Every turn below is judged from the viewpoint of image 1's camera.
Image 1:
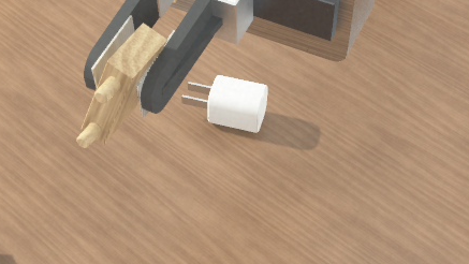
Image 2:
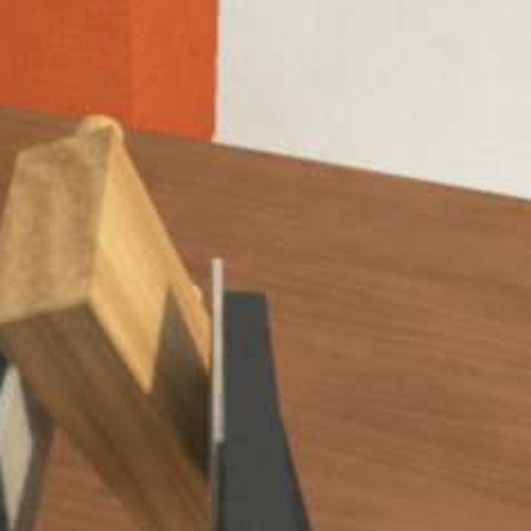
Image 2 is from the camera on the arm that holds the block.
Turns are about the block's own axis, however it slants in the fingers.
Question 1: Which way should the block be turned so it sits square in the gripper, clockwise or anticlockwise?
anticlockwise
